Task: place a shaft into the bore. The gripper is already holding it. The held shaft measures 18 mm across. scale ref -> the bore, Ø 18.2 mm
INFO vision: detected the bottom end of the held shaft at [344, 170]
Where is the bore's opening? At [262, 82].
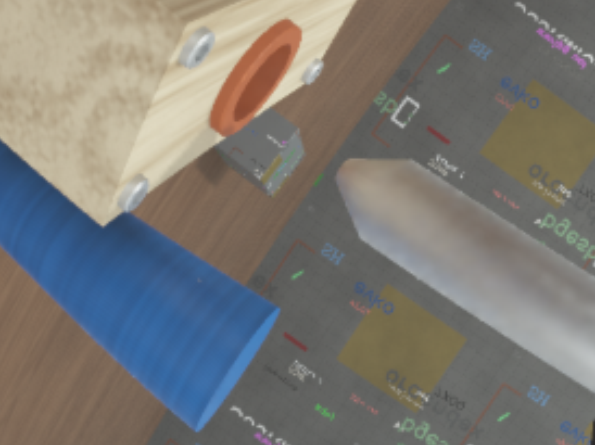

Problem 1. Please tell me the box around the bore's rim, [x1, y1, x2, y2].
[233, 44, 291, 121]
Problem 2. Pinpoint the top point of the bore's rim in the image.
[290, 45]
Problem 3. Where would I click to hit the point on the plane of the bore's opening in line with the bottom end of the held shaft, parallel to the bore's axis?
[252, 101]
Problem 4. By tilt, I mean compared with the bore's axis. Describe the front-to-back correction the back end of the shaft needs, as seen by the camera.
Leaning away from the camera
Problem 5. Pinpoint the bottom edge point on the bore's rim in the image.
[234, 121]
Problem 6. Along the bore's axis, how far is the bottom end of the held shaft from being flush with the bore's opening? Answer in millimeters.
23.1 mm
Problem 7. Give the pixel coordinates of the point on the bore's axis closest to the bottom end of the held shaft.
[355, 152]
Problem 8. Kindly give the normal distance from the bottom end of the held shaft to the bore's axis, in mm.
4.7
